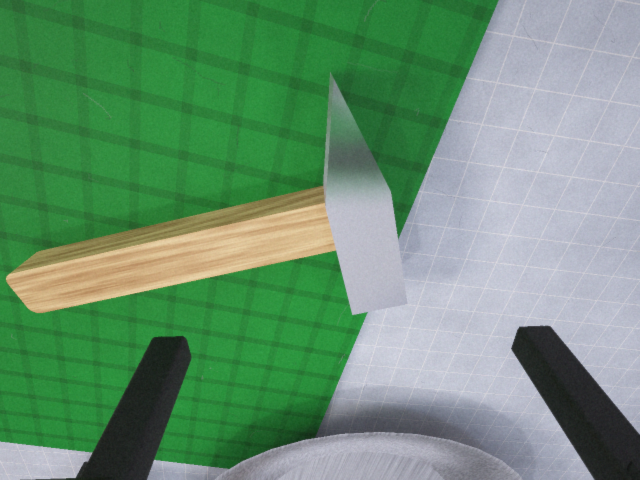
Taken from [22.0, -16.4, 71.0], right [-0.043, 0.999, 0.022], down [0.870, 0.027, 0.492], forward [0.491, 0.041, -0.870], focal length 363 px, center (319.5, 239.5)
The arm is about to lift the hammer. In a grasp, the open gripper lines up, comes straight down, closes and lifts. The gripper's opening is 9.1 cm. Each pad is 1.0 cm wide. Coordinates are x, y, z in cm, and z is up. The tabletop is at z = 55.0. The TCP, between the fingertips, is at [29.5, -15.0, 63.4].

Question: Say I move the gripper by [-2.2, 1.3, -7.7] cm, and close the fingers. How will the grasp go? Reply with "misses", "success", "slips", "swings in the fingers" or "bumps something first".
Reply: success

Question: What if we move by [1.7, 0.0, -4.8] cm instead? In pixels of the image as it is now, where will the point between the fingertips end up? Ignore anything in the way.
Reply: [337, 284]
